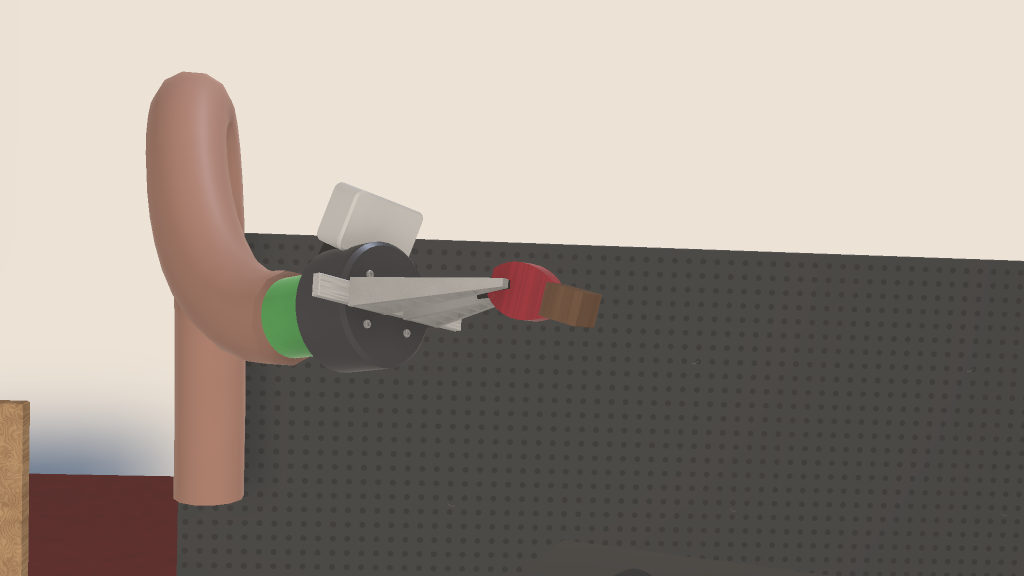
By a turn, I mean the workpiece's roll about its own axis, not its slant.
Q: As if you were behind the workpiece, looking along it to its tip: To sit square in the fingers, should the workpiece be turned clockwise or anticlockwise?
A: anticlockwise

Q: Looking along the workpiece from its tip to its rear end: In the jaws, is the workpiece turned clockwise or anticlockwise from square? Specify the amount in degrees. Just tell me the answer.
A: anticlockwise, 5.7°

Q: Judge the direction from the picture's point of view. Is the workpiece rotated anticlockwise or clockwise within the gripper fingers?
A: anticlockwise
